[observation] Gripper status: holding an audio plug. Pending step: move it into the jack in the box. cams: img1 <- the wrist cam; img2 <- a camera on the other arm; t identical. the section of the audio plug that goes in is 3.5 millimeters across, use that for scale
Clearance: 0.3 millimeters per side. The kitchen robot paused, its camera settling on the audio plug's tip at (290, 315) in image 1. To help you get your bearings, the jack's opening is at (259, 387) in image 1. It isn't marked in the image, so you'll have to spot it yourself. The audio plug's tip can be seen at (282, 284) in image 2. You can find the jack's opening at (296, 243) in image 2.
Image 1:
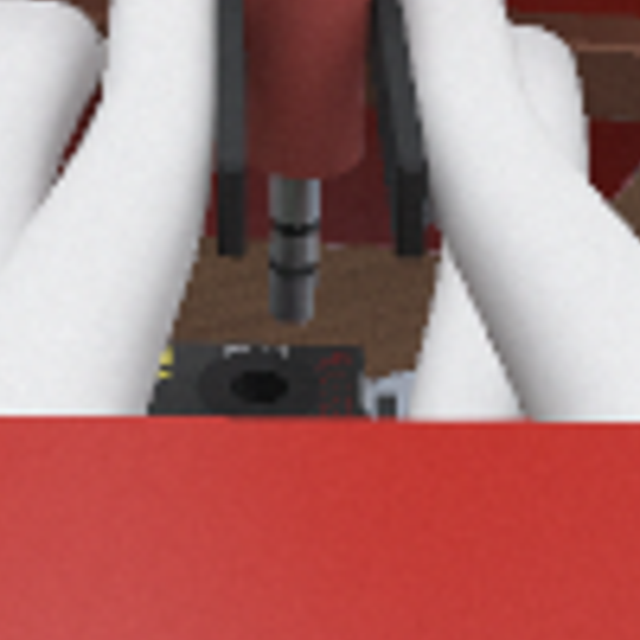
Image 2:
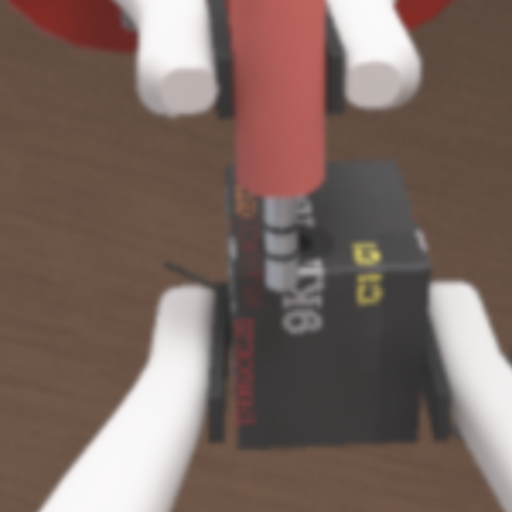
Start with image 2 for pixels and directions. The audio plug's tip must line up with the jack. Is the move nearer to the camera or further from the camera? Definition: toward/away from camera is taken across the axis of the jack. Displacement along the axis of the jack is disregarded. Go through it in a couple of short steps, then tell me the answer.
Image 2: tip at (282, 284), jack at (296, 243)
Image 1: tip at (290, 315), jack at (259, 387)
Let g be the gap along the axis, d the offset away from image 2's camera, and s the offset to the right in image 2
s ≈ -1.6 mm
In image 2 it looks -4.6 mm out along the axis: 0.85 g + 0.53 d = -4.6
In image 1 it looks 5.3 mm out along the axis: 0.81 g - 0.58 d + 0.04 s = 5.3
Solving: g = 0.2 mm, d = -9.0 mm
Final answer: further
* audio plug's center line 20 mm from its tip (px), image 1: (302, 75)
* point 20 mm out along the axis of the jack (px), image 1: (266, 141)
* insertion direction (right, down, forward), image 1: [0.00, 0.93, 0.38]
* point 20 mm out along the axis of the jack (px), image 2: (298, 85)
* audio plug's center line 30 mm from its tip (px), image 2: (278, 31)
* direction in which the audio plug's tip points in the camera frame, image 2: [0.04, 0.82, 0.57]
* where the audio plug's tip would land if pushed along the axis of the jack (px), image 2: (282, 286)
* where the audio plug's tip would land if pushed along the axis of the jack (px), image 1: (290, 318)
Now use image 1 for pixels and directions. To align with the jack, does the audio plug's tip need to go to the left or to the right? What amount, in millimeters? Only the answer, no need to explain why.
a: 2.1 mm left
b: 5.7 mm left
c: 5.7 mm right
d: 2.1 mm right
a
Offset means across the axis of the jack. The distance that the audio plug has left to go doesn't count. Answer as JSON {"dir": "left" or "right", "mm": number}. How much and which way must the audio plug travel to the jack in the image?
{"dir": "left", "mm": 2.1}
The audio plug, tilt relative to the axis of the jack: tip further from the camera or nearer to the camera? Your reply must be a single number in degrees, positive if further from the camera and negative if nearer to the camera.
-2
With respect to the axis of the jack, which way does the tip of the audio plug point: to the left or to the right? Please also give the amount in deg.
left, 1°
